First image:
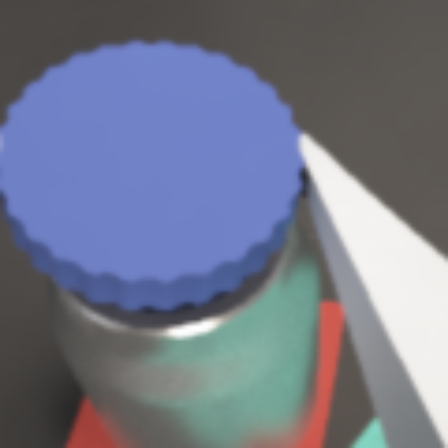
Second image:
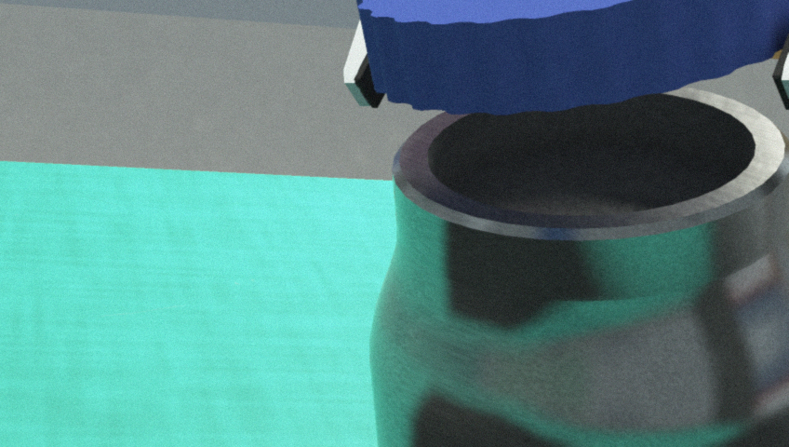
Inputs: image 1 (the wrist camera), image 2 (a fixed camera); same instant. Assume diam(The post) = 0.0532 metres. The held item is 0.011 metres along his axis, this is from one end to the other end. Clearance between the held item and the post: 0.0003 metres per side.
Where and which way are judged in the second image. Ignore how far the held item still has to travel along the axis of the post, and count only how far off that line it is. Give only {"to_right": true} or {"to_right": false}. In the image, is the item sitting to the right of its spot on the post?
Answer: {"to_right": true}
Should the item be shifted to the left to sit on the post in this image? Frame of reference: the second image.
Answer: Yes
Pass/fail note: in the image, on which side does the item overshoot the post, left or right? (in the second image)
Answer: Right
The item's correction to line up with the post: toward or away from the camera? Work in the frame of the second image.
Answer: Away
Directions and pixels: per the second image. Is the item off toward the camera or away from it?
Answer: toward
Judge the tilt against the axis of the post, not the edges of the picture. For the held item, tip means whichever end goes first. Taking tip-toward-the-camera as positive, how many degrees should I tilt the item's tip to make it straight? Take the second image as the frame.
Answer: -4 degrees
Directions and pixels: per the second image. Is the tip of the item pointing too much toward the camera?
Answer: Yes
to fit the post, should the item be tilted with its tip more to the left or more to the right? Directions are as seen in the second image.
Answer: left
